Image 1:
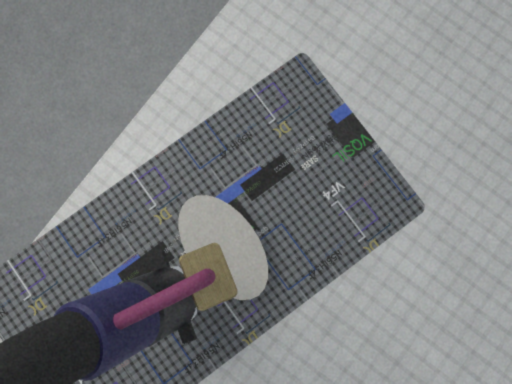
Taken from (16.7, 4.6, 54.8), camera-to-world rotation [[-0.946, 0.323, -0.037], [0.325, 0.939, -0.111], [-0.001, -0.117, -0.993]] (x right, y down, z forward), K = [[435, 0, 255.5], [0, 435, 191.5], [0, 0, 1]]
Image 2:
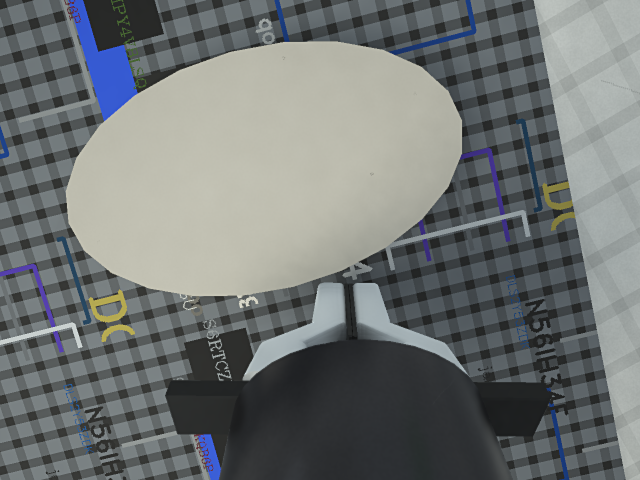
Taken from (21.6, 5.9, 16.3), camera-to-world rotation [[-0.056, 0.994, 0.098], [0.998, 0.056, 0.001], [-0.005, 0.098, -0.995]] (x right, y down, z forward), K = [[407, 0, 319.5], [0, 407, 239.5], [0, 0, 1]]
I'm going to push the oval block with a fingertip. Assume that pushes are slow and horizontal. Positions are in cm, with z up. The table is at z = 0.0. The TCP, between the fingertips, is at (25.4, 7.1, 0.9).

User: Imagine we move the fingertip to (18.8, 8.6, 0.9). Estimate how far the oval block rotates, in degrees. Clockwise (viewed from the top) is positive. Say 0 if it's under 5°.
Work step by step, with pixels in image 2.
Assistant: The push goes from (347, 302) to (400, 130).
In image 2, it goes mostly up.
The center of mass is at (265, 174).
The push's line passes right of the center of mass.
Pushing up, right of the center of mass, turns it counterclockwise.
Answer: -35

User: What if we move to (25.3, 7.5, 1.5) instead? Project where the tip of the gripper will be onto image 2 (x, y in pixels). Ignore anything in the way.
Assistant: (360, 302)

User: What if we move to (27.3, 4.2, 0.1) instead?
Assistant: (273, 338)

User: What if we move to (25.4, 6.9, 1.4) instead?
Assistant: (344, 304)
